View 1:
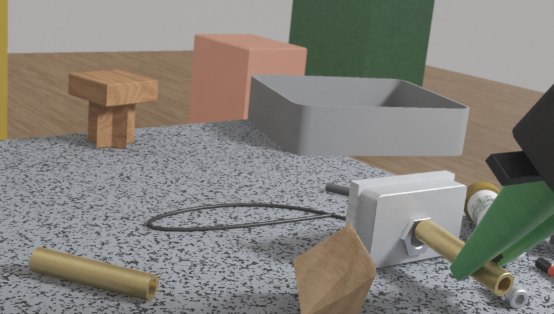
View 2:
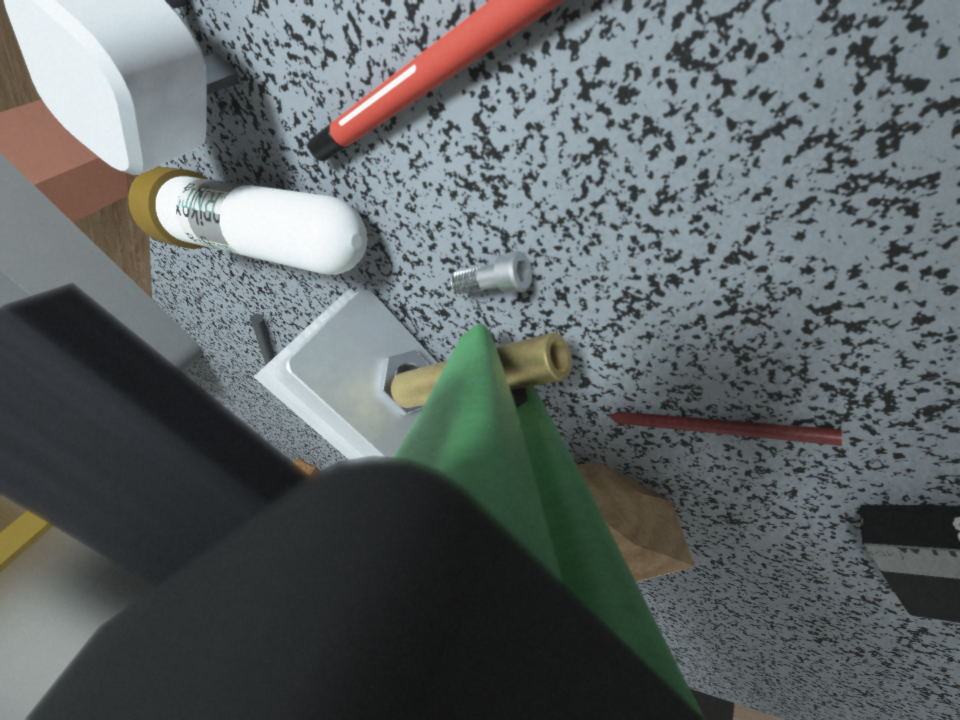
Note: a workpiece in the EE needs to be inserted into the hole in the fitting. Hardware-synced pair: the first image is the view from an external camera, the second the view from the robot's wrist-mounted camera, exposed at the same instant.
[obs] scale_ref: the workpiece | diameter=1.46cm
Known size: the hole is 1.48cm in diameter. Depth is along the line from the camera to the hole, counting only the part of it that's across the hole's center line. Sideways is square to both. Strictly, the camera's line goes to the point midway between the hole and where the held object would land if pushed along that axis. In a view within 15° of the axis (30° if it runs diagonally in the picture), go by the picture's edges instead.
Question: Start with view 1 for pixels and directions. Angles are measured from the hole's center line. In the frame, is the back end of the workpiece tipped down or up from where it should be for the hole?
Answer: down
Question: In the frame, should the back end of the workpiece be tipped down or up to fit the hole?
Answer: up
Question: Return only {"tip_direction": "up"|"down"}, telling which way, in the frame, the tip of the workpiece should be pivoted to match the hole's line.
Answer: {"tip_direction": "down"}
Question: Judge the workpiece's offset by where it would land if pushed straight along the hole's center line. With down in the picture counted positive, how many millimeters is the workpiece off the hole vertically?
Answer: -5.5 mm
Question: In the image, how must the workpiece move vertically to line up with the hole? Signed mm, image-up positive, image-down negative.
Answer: -5.5 mm
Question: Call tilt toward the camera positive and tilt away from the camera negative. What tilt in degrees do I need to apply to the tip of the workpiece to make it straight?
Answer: +3°
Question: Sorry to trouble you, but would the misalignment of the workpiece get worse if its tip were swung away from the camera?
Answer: Yes
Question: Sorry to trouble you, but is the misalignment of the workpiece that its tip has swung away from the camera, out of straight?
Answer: Yes
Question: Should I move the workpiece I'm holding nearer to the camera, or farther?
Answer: I should move it farther.
